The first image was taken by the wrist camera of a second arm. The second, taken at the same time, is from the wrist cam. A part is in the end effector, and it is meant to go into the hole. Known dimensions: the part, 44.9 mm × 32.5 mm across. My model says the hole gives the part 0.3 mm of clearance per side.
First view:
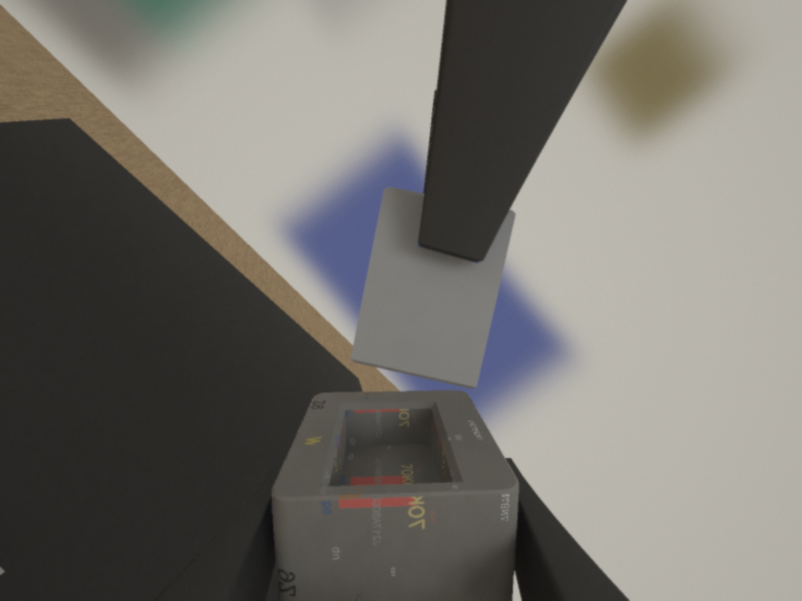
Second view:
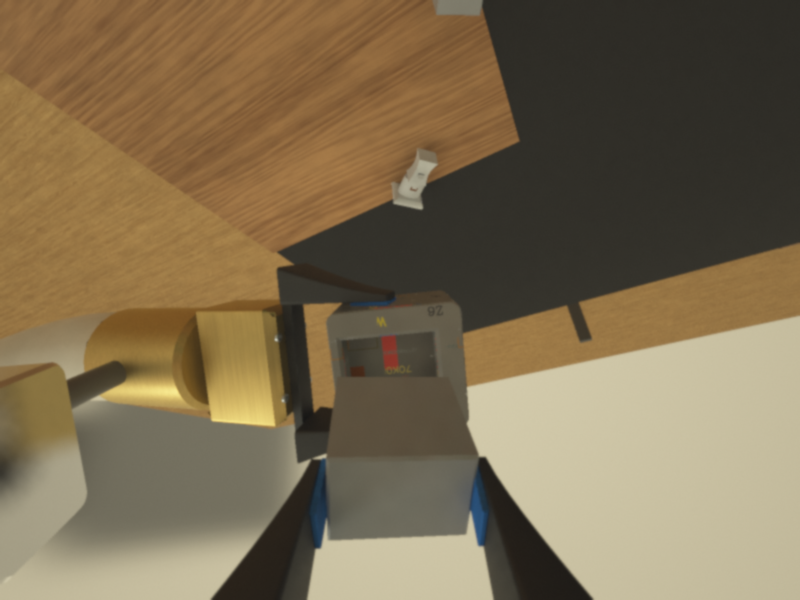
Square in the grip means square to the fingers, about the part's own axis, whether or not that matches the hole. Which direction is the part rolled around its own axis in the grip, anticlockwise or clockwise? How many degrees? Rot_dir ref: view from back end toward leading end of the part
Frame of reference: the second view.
Clockwise, 4°
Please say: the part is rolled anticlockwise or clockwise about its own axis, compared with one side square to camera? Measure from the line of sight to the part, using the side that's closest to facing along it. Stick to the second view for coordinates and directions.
Clockwise
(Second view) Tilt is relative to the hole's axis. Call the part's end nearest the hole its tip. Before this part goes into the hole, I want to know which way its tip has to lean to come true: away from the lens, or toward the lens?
Away from the lens
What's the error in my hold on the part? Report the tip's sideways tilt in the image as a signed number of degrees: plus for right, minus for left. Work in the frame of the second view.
-5°
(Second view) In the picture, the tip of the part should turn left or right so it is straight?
right
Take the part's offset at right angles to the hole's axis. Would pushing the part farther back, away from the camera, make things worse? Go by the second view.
Yes
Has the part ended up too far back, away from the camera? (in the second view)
Yes
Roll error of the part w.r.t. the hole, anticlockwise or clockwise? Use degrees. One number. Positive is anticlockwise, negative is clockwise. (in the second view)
-8
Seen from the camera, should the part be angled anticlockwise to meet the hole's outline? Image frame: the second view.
Yes
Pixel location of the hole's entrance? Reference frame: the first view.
(389, 434)
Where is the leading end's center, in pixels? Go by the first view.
(415, 357)
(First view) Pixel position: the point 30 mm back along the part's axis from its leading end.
(435, 262)
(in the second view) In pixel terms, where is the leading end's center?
(391, 409)
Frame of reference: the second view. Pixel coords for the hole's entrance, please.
(391, 369)
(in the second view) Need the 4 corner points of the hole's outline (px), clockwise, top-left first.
(340, 341), (435, 332), (440, 397), (349, 406)
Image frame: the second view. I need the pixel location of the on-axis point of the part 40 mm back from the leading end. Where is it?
(399, 487)
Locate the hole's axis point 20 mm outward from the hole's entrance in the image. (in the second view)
(390, 385)
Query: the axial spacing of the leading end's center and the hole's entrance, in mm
26 mm
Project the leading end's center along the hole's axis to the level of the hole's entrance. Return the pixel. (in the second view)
(392, 386)
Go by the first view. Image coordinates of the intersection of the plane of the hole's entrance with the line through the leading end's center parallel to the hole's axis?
(415, 434)
